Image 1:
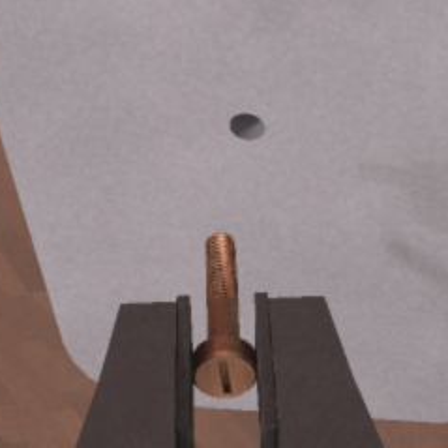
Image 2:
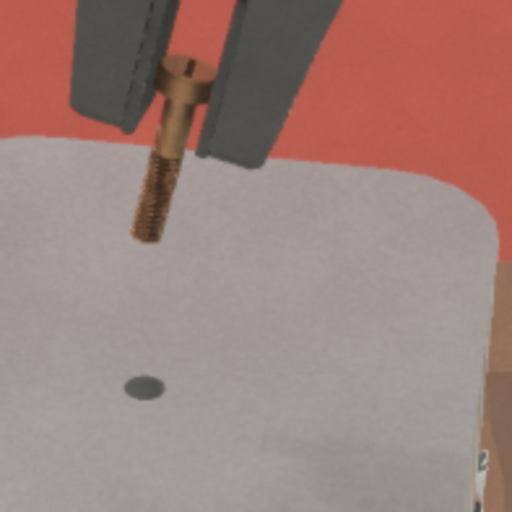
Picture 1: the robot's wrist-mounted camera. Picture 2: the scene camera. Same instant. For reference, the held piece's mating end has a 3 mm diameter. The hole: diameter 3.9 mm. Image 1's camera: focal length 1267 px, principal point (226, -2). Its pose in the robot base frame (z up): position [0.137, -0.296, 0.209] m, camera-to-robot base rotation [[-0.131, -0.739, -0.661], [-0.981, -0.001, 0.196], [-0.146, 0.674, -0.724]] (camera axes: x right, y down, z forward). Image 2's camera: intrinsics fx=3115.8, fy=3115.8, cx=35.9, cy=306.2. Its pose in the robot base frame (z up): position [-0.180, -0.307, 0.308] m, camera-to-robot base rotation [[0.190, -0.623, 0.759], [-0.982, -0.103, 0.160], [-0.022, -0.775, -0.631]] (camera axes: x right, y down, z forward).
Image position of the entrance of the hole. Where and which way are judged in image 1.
(247, 126)
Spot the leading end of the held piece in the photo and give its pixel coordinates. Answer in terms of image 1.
(220, 243)
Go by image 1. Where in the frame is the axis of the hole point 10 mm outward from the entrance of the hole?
(232, 194)
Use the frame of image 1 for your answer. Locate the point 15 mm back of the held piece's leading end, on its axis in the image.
(224, 358)
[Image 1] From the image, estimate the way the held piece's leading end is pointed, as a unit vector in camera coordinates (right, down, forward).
[-0.03, -0.50, 0.87]
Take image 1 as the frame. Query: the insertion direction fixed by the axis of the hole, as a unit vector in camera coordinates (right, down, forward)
[0.16, -0.60, 0.78]
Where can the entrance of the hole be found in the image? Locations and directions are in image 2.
(144, 388)
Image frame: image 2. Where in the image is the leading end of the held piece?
(145, 236)
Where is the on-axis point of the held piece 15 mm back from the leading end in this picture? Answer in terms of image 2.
(184, 89)
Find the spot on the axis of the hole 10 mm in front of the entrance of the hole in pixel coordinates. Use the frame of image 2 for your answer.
(146, 298)
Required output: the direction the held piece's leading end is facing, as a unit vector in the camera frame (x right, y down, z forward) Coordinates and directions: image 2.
[-0.21, 0.85, 0.49]
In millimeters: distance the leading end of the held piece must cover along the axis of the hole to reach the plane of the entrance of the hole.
17 mm
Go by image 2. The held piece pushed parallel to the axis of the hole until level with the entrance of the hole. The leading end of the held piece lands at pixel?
(142, 387)
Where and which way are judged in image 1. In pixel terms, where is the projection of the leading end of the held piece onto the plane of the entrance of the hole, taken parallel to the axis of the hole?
(245, 126)
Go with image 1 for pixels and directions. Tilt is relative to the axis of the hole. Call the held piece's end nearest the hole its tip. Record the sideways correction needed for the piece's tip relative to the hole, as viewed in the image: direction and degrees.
Right, 9°
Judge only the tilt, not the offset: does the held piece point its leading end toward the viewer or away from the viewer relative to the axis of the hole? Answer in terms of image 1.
Away
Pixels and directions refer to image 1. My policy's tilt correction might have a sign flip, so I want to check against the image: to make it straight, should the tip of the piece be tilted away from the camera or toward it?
The tip should be tilted toward the camera.
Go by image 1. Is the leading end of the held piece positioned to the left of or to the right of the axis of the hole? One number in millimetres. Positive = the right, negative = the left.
0
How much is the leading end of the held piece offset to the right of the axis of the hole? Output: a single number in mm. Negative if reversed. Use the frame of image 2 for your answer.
0
